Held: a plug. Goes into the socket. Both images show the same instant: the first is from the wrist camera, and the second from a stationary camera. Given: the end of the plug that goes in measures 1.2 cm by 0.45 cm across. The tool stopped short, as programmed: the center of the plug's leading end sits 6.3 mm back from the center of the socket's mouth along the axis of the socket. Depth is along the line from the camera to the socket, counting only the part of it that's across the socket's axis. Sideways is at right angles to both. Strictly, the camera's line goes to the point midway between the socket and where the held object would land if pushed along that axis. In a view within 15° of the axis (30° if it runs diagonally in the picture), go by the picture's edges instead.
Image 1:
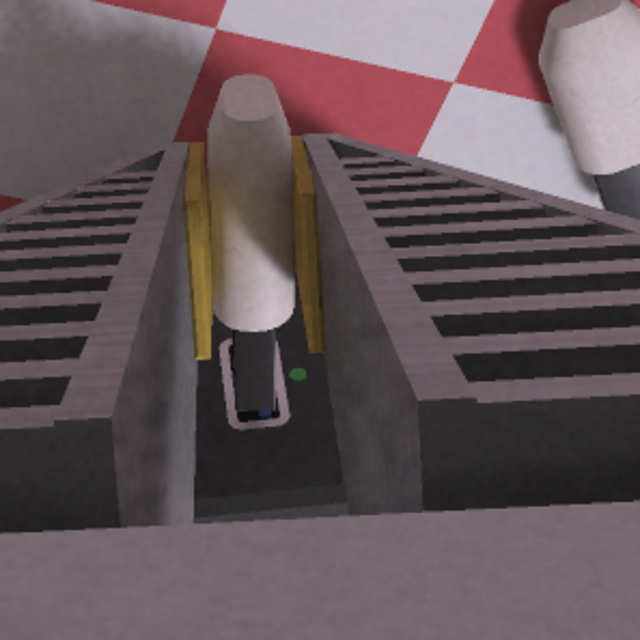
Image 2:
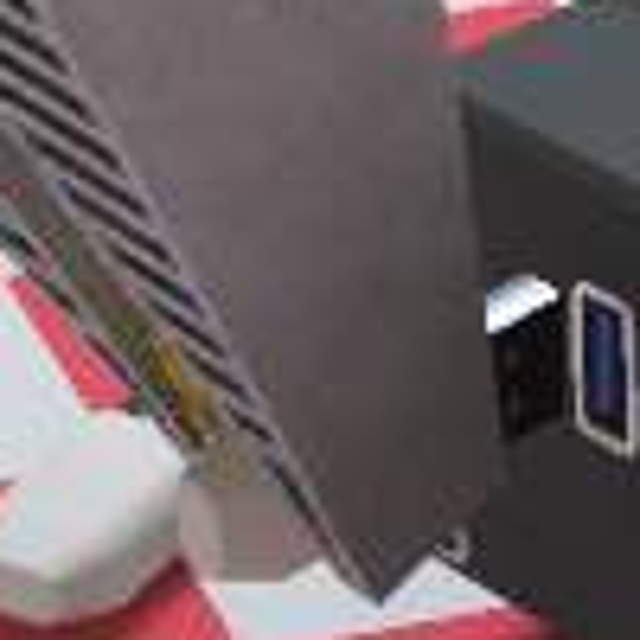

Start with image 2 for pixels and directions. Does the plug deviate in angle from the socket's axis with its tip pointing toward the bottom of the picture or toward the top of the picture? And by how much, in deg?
3° up

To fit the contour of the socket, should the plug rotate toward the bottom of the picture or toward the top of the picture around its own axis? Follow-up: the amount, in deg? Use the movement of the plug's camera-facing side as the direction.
4° up

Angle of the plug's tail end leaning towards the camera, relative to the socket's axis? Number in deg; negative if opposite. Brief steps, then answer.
If it were straight, the plug would be seen about 54° from end-on
It's seen about 60° from end-on
Its tail end leans 60 - 54 = 6° further from the camera, so its tip points nearer to the camera
Answer: -6

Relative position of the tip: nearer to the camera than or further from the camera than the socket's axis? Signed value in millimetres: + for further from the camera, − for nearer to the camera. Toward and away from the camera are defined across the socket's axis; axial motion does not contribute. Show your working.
Image 2: tip at (548, 340), socket at (604, 368)
Image 1: tip at (253, 376), socket at (253, 381)
Let g be the gap along the axis, d the offset away from image 2's camera, and s the offset downward in image 2
s ≈ -3.9 mm
In image 2 it looks 3.0 mm out along the axis: 0.81 g + 0.59 d = 3.0
In image 1 it looks 0.1 mm across the axis (right is positive): 0.73 d - 0.68 s = 0.1
Solving: g = 6.3 mm, d = -3.5 mm
Answer: -3.5

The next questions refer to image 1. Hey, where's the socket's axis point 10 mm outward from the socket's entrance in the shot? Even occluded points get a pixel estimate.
(249, 319)

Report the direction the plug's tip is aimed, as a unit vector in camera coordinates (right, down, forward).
[0.04, 0.87, 0.49]

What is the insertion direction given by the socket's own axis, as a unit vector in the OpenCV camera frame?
[0.08, 0.81, 0.58]

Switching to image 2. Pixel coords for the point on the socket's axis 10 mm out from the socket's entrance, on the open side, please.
(513, 411)

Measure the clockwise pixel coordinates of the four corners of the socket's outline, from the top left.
(583, 291), (625, 314), (626, 445), (584, 421)

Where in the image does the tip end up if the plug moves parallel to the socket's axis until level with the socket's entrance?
(606, 313)

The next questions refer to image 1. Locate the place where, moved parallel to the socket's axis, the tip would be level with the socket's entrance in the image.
(256, 415)

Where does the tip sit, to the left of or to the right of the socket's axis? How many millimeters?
0.1 mm right
